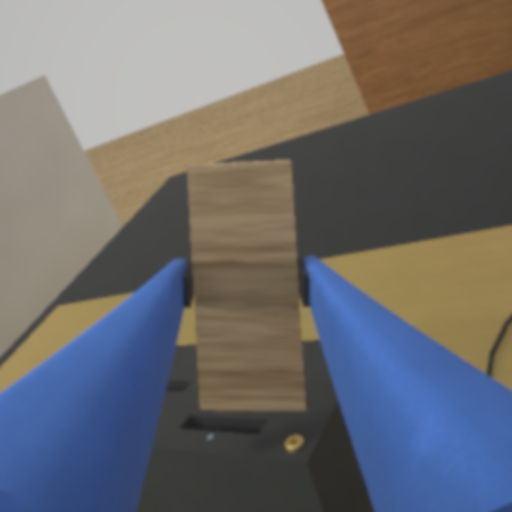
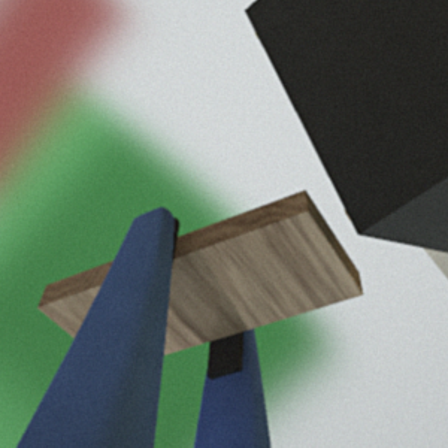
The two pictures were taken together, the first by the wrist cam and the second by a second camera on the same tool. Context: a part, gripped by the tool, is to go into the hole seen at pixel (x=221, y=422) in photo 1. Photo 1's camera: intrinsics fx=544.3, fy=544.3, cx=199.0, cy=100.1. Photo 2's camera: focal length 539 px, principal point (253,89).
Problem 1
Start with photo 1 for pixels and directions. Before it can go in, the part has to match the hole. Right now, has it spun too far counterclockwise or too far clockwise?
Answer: counterclockwise
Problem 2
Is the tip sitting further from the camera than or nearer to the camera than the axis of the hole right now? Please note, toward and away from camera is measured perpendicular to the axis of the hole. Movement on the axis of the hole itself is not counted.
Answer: nearer
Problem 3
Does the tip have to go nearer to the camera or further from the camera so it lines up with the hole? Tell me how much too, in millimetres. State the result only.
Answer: 18.2 mm further
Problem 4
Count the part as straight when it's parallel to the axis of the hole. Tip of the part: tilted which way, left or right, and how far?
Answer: 16° to the left
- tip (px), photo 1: (252,405)
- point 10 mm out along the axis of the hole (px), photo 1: (211,392)
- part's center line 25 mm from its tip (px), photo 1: (247,314)
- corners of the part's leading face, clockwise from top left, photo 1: (202,399), (304,399), (305,411), (199,410)
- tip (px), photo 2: (336,244)
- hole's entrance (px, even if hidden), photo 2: (399,199)
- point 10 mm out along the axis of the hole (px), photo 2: (366,221)
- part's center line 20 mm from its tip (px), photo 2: (252,272)
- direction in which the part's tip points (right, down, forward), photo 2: [0.88, -0.39, -0.27]
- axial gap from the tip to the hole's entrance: 11.2 mm
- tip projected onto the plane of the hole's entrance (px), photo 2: (378,216)
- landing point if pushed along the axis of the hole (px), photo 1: (265,443)
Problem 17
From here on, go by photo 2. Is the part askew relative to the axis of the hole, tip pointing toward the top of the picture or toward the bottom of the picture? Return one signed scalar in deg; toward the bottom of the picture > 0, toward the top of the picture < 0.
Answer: 13
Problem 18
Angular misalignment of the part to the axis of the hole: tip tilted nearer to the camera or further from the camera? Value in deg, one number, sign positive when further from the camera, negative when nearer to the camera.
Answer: 9
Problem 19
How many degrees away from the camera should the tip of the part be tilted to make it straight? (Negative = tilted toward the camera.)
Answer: -9°
